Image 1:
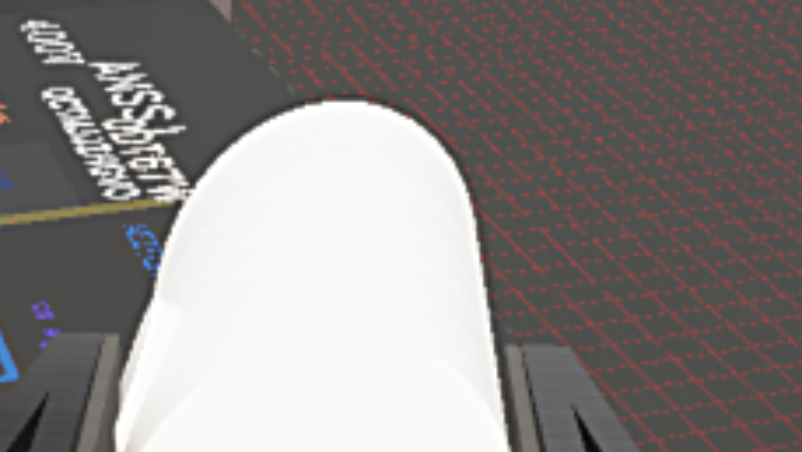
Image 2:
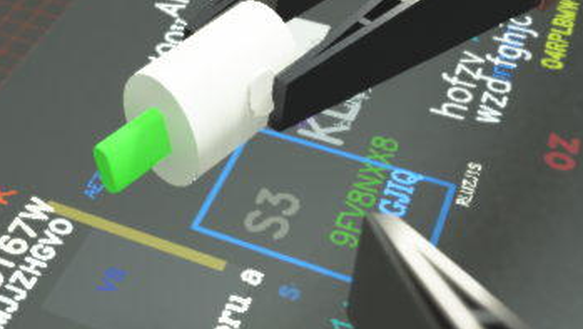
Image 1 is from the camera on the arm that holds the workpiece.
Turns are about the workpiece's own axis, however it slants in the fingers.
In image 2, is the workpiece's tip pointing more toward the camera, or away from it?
toward
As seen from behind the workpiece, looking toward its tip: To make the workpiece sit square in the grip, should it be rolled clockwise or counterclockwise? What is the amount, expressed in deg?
19 degrees counterclockwise
